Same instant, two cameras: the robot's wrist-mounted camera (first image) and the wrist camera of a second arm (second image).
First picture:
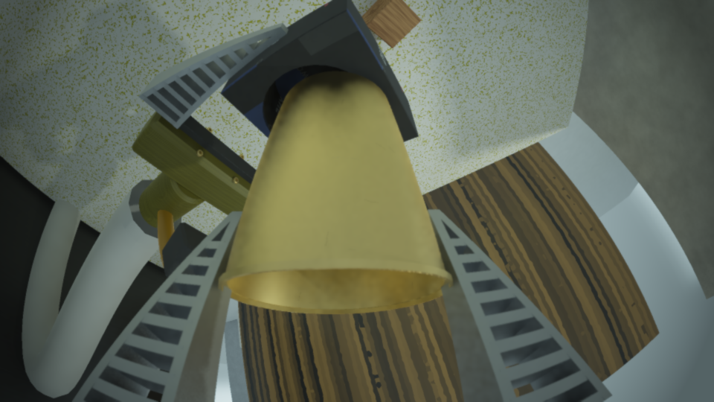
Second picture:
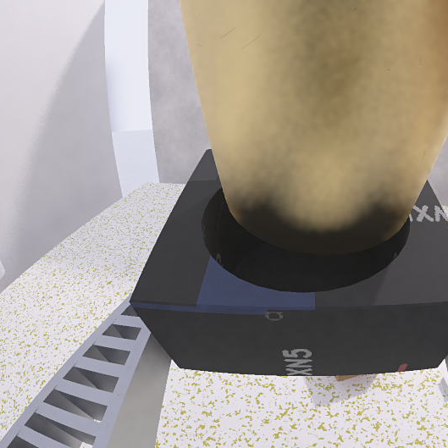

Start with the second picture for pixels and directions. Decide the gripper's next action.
Tilt the held beaker's tail end 3.9 degrees left, pivoting on its tip. Shift the held beaker 3.9 mm left and 7.9 mm closer to the camera. Then guide it straight in.

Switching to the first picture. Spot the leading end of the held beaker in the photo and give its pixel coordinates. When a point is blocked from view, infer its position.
[335, 116]

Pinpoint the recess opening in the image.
[318, 115]

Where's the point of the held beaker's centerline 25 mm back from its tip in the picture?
[335, 154]

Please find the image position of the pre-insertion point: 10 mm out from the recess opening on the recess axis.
[317, 127]

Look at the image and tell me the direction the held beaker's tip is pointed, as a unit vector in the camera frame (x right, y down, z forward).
[-0.04, -0.86, 0.50]

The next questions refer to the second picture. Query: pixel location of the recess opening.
[305, 208]

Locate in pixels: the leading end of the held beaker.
[319, 185]

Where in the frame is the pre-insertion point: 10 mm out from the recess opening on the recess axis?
[304, 177]

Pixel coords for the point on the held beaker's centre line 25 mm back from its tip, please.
[326, 104]

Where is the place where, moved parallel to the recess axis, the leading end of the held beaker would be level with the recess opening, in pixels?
[318, 191]

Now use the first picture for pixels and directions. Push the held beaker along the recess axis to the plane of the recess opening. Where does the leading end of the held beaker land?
[335, 113]

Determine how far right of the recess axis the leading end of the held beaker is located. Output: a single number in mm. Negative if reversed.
8.7

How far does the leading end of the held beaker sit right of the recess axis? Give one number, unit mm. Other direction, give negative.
8.7

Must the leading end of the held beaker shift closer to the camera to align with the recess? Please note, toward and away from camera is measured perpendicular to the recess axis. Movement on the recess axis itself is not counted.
no

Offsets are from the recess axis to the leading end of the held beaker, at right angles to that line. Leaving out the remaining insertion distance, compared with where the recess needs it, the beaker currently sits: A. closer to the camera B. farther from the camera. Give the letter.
A
